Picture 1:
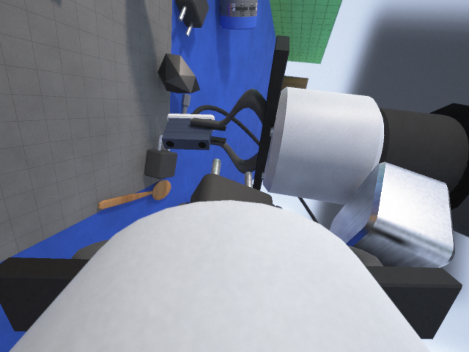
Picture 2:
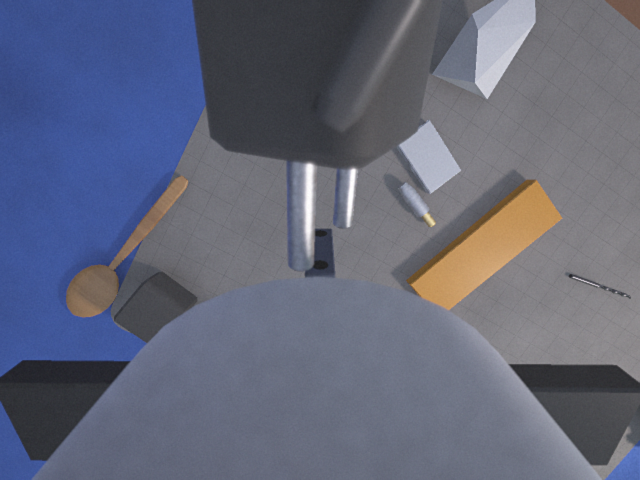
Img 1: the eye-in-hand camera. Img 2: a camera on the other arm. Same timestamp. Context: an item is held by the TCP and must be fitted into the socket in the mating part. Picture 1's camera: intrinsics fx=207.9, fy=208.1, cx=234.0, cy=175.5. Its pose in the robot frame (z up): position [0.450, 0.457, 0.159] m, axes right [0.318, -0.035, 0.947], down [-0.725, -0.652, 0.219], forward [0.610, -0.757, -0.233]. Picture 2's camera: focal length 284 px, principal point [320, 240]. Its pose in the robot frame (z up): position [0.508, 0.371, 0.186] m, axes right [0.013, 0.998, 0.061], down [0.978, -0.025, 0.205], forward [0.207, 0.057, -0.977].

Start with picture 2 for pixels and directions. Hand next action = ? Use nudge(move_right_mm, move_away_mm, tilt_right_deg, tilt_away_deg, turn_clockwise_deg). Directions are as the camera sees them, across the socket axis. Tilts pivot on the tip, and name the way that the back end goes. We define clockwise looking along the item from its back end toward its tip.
nudge(-1.0, 28.3, -2, -2, -26)
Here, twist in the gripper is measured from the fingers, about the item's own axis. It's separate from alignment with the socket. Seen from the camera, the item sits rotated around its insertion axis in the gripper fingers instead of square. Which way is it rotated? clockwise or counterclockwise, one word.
clockwise
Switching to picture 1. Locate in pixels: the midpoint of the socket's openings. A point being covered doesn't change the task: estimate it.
[186, 144]
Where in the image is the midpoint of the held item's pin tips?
[233, 167]
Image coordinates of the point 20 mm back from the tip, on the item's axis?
[231, 197]
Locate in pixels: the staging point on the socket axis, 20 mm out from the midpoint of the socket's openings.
[179, 169]
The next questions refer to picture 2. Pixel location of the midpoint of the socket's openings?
[320, 247]
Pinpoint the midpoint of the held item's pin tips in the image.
[324, 243]
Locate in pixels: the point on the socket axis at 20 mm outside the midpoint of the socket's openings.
[320, 186]
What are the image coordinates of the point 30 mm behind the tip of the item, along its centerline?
[334, 65]
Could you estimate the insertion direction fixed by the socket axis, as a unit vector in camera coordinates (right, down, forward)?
[-0.01, 0.87, 0.50]
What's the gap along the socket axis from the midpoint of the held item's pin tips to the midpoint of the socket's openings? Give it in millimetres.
18.3 mm
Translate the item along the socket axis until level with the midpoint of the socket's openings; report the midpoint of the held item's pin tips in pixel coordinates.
[323, 311]
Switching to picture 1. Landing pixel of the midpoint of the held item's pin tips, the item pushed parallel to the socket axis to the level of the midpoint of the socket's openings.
[233, 145]
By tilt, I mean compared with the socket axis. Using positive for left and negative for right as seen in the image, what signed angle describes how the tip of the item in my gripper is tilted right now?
-2°
